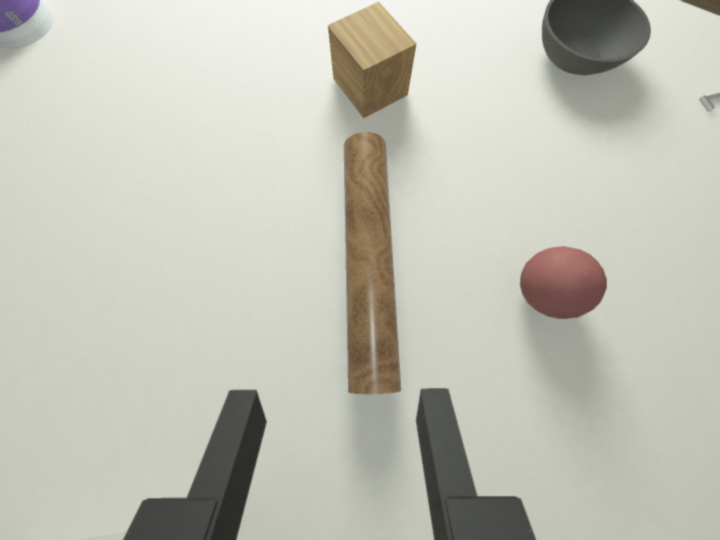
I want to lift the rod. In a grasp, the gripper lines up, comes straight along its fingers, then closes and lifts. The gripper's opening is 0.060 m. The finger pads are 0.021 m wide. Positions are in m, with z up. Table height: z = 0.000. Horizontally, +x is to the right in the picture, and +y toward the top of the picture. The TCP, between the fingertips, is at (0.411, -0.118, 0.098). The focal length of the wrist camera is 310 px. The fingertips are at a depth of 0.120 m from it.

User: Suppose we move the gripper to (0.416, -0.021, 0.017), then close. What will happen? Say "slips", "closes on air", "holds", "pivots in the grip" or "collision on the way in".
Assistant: holds
